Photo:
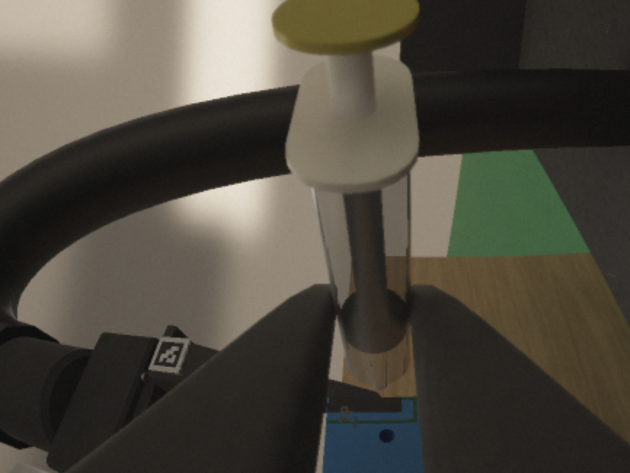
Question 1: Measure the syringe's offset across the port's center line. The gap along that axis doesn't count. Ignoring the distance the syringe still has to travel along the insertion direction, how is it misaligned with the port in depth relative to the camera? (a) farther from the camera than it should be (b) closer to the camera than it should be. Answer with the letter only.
a
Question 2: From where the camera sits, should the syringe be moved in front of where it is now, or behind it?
in front
